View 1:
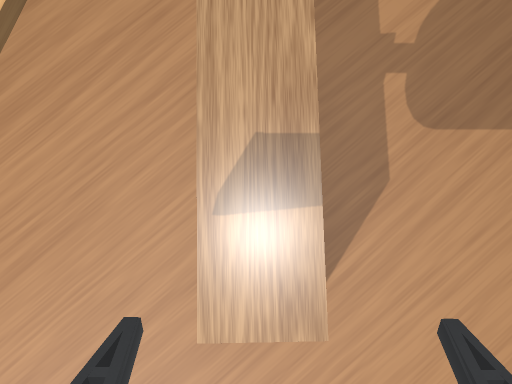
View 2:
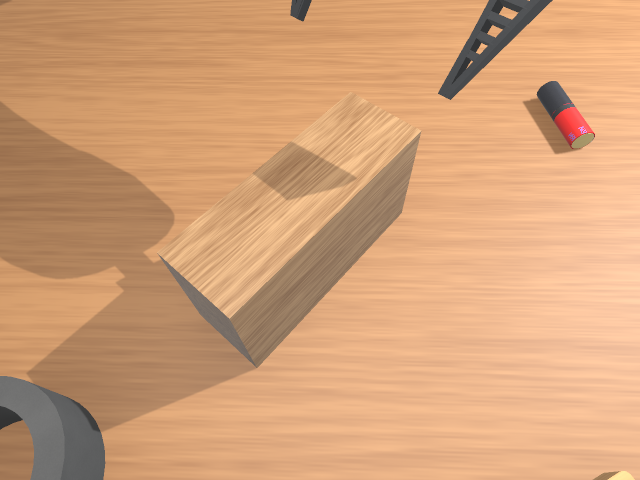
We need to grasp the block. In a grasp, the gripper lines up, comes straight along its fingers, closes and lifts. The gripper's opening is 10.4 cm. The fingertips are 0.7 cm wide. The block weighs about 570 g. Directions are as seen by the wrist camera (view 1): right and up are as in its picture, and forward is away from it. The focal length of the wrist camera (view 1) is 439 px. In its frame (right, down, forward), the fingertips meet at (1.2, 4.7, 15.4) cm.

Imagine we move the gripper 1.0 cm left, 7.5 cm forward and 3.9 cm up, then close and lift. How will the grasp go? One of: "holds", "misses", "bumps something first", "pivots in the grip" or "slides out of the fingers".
holds

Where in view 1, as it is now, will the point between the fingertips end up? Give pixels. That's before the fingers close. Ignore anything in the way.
(259, 206)

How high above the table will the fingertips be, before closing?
7.2 cm

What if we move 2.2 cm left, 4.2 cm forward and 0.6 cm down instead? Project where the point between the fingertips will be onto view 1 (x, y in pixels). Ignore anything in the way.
(232, 309)

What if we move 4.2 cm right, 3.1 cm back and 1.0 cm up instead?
(448, 323)

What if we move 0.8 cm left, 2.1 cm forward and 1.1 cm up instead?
(265, 280)

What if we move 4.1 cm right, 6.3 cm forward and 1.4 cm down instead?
(361, 313)

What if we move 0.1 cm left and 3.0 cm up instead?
(287, 238)

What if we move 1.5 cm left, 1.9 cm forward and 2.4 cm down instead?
(248, 369)

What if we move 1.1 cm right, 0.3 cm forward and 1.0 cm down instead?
(320, 350)
